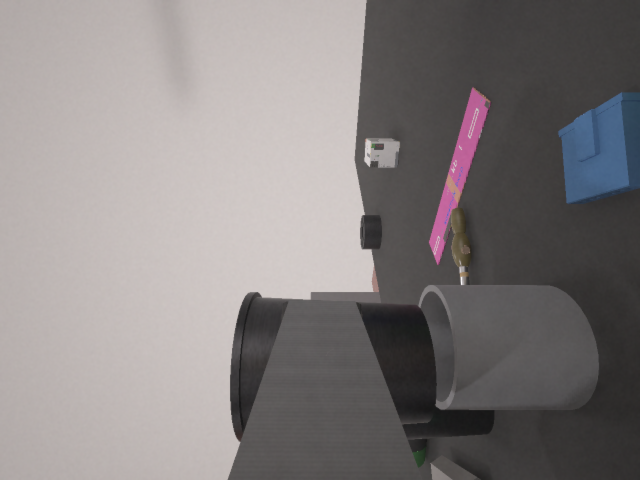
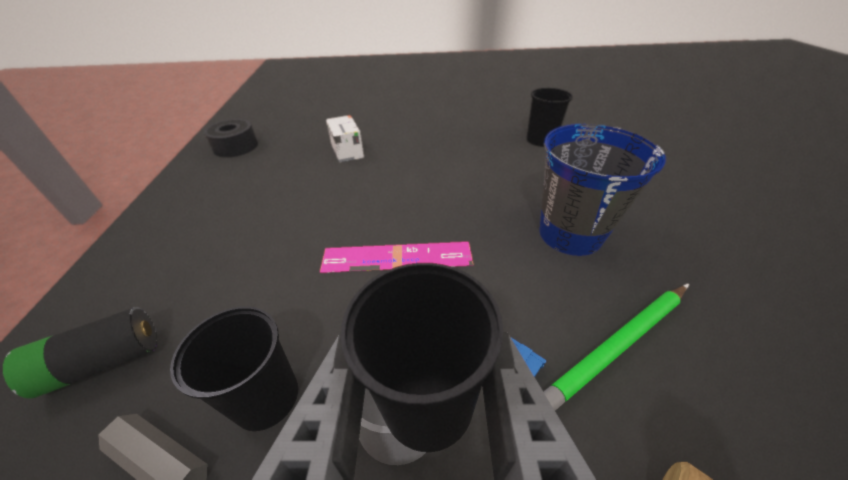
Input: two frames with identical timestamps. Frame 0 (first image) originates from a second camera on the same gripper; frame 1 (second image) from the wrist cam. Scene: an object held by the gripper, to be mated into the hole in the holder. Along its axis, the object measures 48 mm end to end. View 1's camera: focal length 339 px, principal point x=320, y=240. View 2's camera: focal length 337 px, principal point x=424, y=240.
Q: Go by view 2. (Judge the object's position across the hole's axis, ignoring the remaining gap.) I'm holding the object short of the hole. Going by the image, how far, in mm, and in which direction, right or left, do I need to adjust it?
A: 12.2 mm, left
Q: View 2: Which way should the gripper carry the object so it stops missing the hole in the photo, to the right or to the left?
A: It should carry it to the left.
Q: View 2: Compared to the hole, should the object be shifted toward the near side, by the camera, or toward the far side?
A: Toward the far side, 15.2 mm.
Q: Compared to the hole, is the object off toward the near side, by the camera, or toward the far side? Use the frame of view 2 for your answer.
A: Toward the near side, 15.2 mm.
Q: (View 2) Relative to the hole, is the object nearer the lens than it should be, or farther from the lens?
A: Nearer
